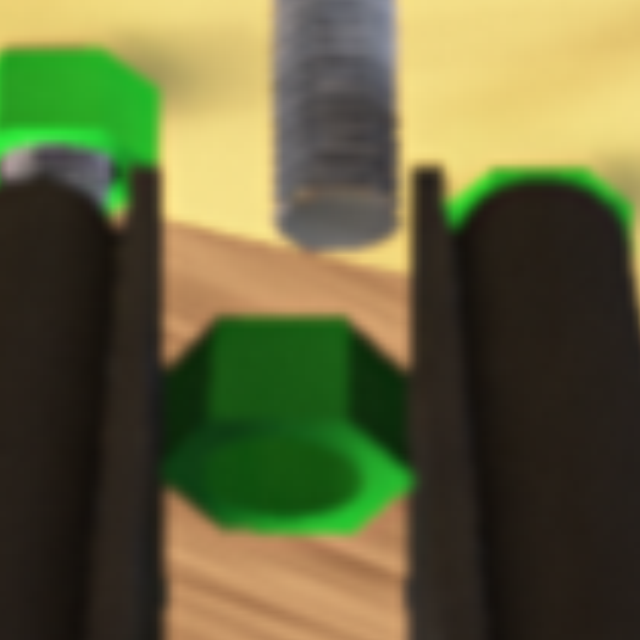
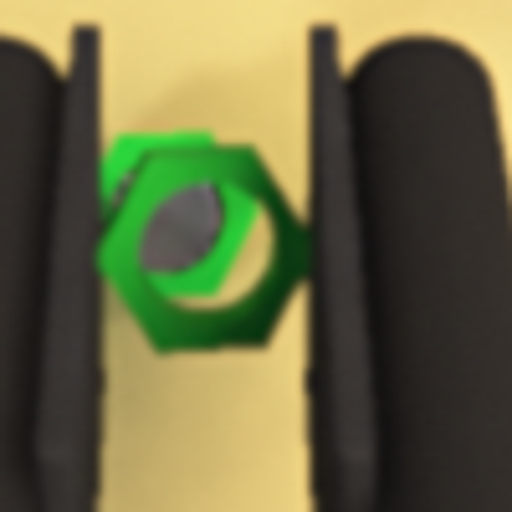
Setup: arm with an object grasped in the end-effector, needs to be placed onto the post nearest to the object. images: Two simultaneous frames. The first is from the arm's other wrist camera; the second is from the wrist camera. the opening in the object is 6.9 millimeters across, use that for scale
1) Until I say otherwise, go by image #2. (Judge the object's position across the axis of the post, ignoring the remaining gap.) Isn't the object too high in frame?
No
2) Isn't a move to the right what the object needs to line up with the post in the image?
No
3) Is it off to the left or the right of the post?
right
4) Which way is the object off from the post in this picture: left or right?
right
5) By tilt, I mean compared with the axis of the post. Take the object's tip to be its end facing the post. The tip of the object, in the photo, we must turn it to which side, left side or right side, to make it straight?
right
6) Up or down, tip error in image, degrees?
Up 7°
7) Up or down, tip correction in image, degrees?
Down 7°
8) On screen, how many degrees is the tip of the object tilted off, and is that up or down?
7°, up
